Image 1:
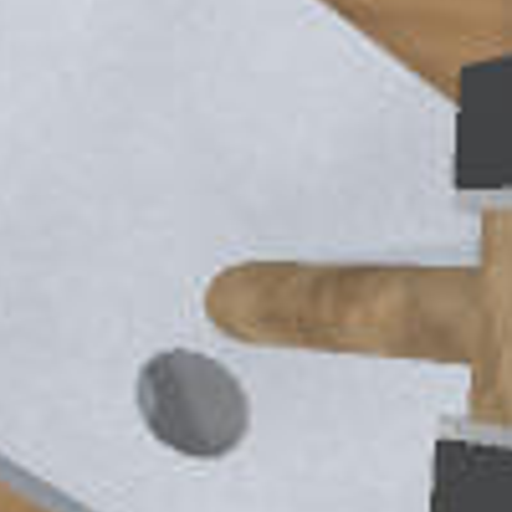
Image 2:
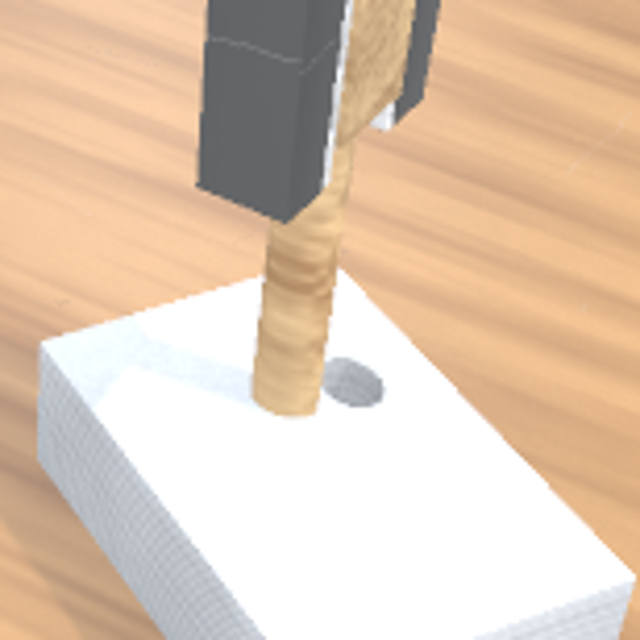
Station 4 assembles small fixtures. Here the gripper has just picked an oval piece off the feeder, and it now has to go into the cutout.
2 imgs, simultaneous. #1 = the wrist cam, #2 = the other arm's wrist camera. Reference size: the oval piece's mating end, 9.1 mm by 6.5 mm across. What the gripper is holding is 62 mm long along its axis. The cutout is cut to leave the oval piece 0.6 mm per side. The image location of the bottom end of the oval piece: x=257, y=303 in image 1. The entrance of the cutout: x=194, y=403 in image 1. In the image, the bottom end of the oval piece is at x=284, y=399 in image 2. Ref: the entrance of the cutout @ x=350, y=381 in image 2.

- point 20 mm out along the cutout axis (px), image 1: x=309, y=422
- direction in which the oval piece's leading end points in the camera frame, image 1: [-0.43, -0.13, 0.89]
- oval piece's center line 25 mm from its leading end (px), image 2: x=304, y=238
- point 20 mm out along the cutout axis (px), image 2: x=369, y=254
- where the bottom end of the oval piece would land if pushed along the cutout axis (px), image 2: x=283, y=399
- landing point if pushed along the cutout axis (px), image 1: x=256, y=303

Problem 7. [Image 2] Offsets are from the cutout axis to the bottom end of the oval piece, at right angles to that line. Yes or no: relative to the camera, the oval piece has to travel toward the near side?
No

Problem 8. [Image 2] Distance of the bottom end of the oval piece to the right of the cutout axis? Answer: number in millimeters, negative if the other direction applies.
-7.9

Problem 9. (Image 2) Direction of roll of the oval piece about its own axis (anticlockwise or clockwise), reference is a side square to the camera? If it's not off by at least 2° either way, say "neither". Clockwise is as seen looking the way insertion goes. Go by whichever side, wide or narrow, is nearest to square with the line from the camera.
clockwise

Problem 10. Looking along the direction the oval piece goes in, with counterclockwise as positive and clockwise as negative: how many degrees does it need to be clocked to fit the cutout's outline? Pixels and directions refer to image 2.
-28.4°

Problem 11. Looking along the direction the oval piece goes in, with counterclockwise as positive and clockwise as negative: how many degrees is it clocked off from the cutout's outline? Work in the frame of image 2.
28.4°

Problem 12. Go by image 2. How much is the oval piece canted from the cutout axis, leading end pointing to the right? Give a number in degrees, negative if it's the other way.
0.0

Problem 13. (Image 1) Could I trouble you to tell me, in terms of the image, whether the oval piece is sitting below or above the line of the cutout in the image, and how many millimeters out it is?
Above, 8.4 mm

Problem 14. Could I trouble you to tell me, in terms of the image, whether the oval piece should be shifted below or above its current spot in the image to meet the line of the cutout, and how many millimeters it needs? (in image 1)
Below, 8.4 mm

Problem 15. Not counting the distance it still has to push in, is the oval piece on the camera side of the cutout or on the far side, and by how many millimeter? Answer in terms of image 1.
On the far side, 4.4 mm.
